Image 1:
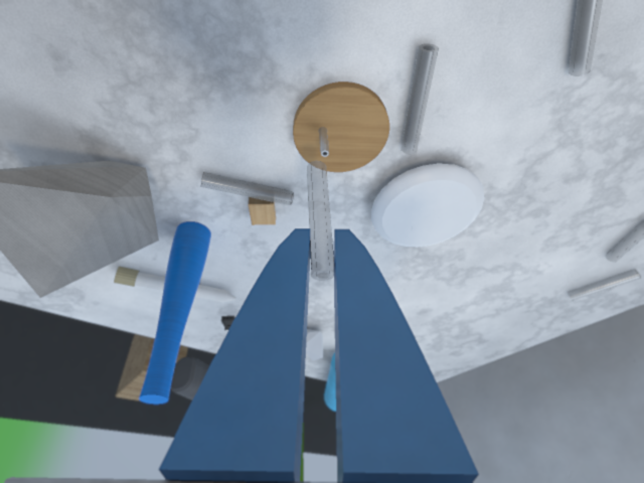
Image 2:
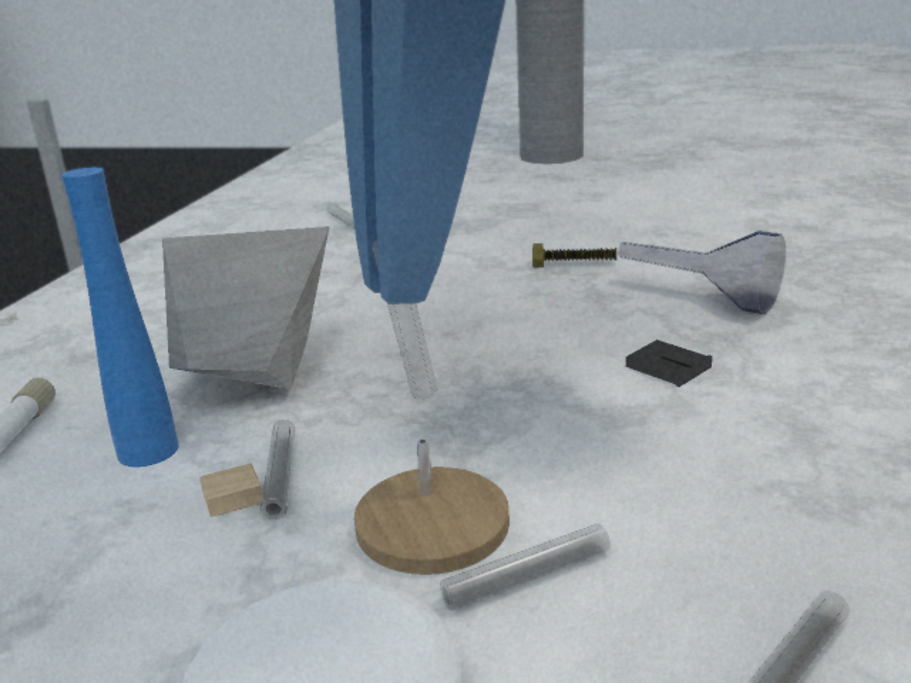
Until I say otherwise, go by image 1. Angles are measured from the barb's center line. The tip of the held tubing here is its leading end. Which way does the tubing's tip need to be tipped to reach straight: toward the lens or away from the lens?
Away from the lens, by 9°.
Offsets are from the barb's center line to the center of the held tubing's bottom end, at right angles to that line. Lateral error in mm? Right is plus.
-4 mm
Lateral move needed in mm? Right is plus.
4 mm
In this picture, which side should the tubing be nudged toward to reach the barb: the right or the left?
It should be nudged toward the right.
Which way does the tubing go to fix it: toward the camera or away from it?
Away from the camera, 4 mm.
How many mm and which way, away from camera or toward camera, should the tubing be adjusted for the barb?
4 mm away from the camera.
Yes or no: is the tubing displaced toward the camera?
Yes
